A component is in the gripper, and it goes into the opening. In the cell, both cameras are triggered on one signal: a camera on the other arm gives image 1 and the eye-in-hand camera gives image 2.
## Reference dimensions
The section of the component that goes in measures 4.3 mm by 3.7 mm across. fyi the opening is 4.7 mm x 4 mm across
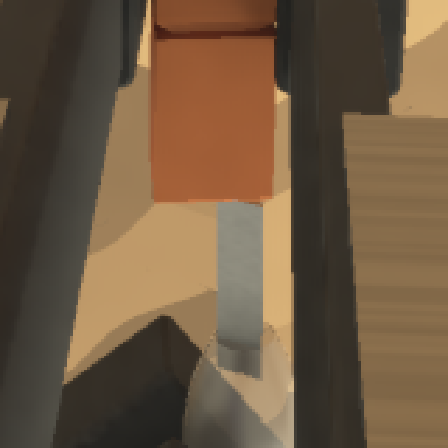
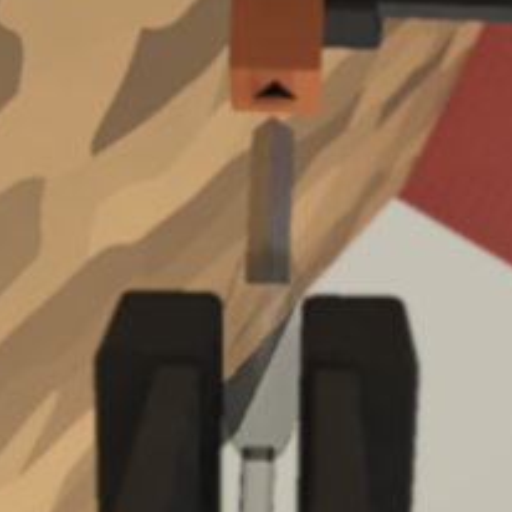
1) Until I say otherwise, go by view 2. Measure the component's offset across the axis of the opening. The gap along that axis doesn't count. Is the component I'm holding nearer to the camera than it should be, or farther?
It's farther than it should be.
